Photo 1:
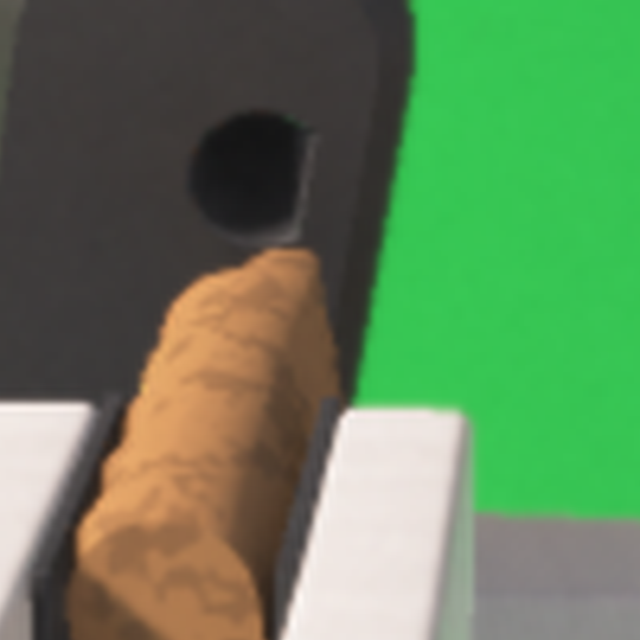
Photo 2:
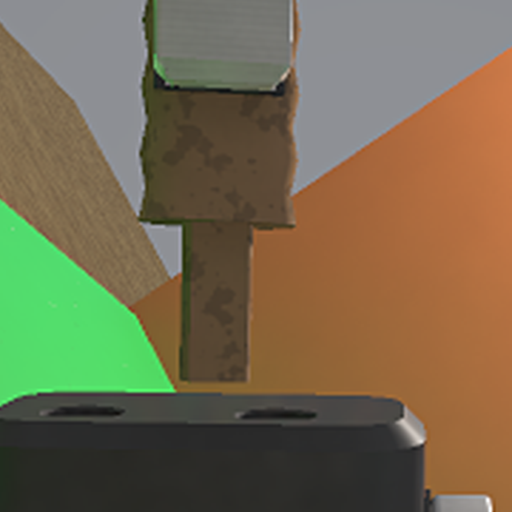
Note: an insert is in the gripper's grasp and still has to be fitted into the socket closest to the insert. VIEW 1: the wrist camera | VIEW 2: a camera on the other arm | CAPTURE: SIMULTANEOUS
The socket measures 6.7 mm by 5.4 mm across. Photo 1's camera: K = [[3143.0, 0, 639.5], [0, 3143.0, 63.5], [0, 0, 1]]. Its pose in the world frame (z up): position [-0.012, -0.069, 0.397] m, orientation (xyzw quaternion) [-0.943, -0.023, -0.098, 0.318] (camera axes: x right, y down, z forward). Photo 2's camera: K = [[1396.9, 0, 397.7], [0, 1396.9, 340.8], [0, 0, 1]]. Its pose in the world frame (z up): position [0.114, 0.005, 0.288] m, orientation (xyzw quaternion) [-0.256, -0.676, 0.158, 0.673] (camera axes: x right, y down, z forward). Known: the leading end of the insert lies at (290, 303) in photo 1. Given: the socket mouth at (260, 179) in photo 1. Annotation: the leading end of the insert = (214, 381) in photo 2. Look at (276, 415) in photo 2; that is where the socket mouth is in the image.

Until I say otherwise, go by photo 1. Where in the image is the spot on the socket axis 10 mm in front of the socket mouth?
(257, 254)
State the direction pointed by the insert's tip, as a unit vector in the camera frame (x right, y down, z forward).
[0.01, -0.28, 0.96]
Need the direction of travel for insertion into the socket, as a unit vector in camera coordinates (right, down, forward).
[-0.10, -0.31, 0.95]
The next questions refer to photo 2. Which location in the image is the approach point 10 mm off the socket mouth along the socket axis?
(276, 298)
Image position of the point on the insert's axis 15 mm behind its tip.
(218, 202)
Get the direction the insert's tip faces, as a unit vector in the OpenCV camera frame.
[-0.02, 1.00, -0.01]
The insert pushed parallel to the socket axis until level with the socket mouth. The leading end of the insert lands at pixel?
(214, 418)
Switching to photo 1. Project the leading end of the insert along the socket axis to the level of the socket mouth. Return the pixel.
(290, 279)
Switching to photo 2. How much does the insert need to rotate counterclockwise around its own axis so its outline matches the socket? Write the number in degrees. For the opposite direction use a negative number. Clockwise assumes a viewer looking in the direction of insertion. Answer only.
-16.7
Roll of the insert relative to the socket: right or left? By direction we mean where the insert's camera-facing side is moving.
Right
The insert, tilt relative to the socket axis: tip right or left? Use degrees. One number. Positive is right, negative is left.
-1.1
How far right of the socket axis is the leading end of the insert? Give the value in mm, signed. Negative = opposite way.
-5.2
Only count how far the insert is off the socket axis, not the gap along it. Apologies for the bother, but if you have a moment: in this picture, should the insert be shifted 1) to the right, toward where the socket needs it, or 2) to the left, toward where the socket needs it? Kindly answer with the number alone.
1
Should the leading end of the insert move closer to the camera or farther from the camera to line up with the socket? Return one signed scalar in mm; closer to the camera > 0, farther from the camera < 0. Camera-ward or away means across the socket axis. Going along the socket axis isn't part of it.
-1.7
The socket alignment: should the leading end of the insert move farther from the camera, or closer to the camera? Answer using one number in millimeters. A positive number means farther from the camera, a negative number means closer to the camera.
1.7
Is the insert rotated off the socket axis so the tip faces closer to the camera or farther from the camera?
Closer
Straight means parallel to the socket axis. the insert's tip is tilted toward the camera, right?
yes
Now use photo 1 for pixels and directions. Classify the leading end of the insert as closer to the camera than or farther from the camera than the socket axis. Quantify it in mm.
5.2 mm farther
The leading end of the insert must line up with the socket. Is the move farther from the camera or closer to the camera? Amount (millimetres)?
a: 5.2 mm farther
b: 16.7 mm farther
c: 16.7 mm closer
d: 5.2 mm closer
d
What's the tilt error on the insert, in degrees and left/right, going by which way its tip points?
6.3° right
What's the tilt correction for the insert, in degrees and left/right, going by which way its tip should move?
6.3° left
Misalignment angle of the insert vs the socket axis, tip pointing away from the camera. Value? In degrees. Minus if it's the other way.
1.3
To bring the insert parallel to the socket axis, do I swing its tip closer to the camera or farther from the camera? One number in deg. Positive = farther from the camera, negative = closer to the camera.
-1.3
